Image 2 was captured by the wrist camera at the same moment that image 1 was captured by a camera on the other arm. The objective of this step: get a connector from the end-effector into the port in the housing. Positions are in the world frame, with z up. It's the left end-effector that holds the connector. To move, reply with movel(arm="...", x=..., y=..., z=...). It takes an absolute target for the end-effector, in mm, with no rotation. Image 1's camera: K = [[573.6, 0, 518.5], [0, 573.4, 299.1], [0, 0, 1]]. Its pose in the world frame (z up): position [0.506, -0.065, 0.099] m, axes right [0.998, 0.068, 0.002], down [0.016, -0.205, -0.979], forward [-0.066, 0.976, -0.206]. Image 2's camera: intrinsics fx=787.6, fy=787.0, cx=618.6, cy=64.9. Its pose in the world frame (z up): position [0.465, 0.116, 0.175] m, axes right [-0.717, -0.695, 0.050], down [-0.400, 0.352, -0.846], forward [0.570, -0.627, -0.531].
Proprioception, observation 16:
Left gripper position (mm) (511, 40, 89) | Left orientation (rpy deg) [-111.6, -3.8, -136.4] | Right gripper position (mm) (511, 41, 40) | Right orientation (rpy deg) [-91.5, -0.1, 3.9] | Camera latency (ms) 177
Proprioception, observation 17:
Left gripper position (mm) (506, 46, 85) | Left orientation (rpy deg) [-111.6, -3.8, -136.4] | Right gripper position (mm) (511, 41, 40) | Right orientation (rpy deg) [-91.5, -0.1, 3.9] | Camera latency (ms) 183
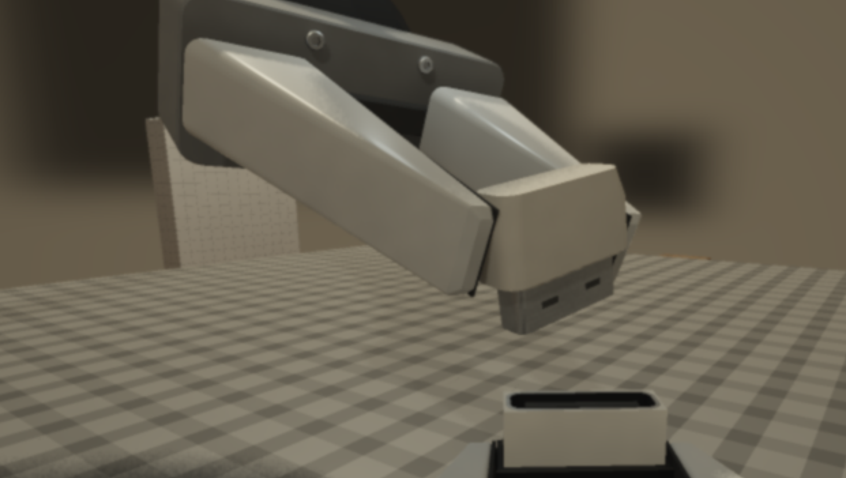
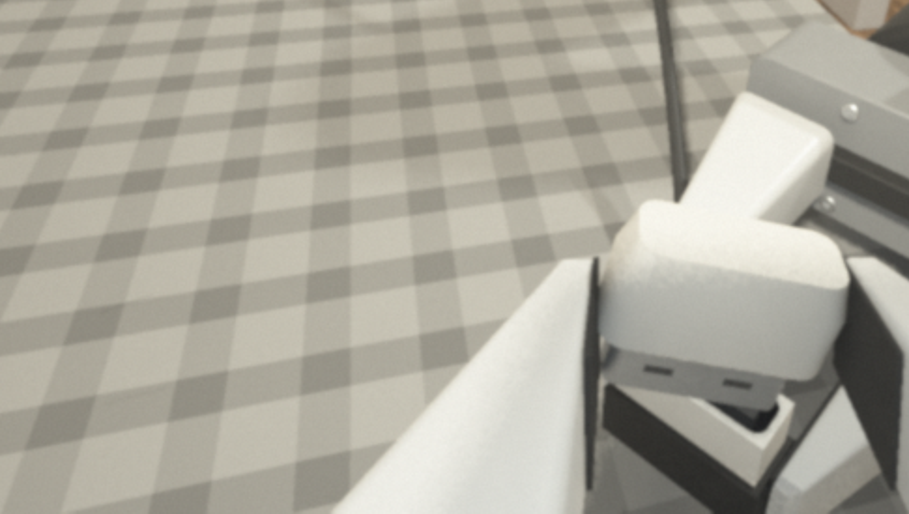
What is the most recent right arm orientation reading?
[-91.5, -0.1, 3.9]
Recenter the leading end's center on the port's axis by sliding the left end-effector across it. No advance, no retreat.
movel(arm="left", x=510, y=34, z=85)
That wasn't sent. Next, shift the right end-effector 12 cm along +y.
movel(arm="right", x=511, y=161, z=40)
